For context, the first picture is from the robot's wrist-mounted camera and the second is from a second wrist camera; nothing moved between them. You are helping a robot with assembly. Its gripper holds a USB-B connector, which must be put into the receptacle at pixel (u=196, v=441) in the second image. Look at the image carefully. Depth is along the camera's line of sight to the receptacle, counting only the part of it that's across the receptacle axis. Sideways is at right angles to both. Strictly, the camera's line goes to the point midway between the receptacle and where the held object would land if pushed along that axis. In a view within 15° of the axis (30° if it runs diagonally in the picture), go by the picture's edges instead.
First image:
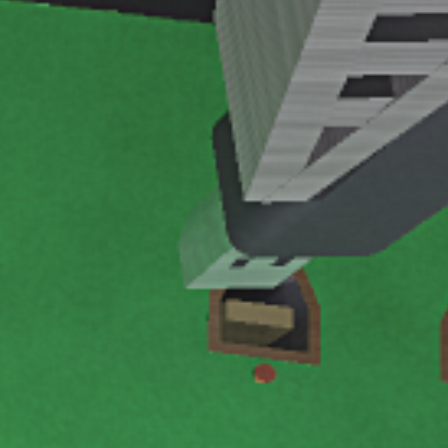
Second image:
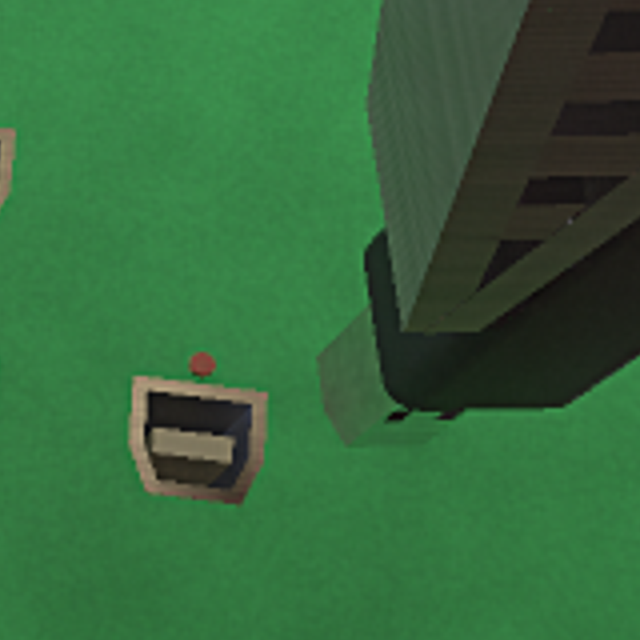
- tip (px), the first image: (222,251)
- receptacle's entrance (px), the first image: (264,310)
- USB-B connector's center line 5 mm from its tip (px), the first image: (250,226)
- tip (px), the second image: (375,401)
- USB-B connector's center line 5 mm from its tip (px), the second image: (411,371)
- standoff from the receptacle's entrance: 10.3 mm
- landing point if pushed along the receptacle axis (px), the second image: (311,457)
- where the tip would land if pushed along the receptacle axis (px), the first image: (170,297)
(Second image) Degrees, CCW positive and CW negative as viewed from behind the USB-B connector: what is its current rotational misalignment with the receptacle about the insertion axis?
10°
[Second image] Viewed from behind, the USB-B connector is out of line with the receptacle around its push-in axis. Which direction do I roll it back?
Clockwise
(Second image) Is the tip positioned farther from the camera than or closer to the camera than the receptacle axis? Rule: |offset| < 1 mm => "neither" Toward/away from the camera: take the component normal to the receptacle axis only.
farther
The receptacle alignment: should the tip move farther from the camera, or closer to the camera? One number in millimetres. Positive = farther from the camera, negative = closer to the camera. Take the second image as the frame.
-5.6
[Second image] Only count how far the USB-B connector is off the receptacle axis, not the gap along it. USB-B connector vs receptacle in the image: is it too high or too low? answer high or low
low
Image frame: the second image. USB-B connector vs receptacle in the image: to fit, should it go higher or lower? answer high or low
high
